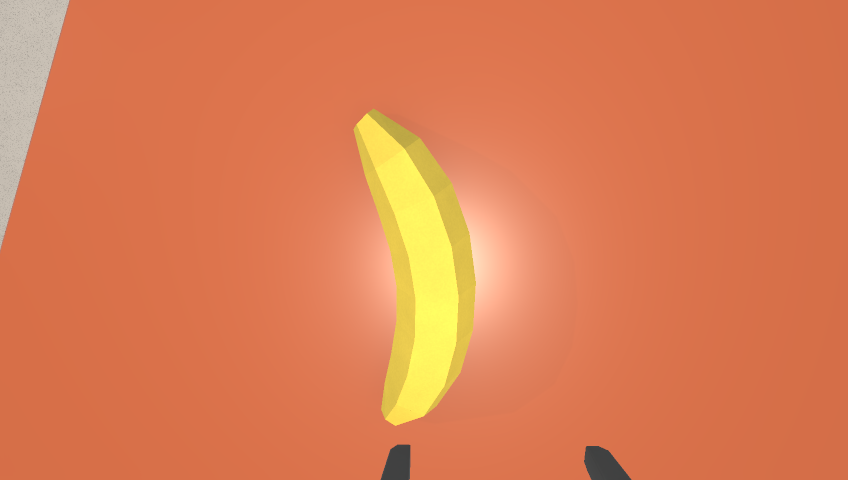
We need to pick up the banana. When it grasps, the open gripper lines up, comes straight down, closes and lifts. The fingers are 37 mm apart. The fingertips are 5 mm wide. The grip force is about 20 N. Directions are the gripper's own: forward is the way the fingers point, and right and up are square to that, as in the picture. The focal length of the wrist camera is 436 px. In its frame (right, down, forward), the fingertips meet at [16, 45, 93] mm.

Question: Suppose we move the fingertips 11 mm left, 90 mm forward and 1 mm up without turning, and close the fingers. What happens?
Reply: It's held firmly, and lifts cleanly.

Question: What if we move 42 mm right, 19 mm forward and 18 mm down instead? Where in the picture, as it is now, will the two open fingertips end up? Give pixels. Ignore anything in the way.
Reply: [571, 460] and [711, 461]

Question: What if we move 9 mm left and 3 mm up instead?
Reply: [368, 442] and [543, 443]

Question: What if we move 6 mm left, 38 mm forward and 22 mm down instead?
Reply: [395, 422] and [515, 423]
